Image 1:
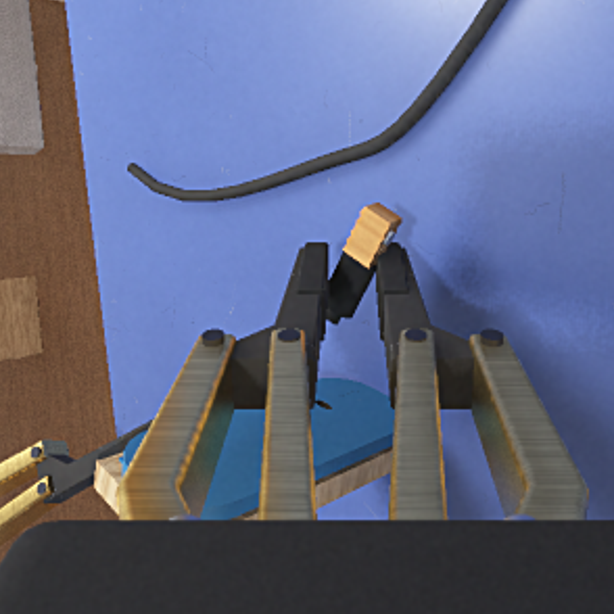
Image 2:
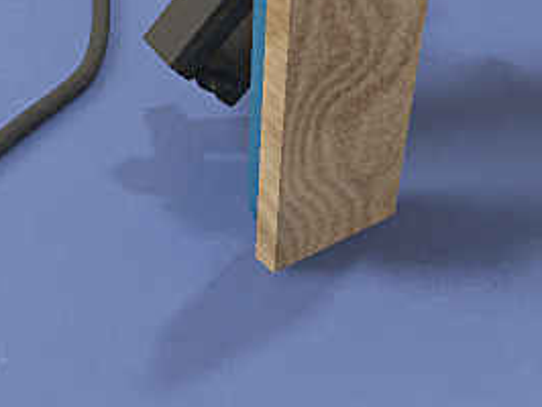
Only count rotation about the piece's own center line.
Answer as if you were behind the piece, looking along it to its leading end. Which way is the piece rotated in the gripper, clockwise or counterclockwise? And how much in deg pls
clockwise, 32.1°

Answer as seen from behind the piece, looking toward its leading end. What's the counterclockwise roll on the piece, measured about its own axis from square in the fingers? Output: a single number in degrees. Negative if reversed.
-32.1

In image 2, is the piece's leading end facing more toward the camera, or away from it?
toward

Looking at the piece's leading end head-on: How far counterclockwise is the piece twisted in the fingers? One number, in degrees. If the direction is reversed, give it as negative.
32.1

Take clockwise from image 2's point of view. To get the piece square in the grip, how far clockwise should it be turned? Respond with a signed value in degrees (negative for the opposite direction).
32.1
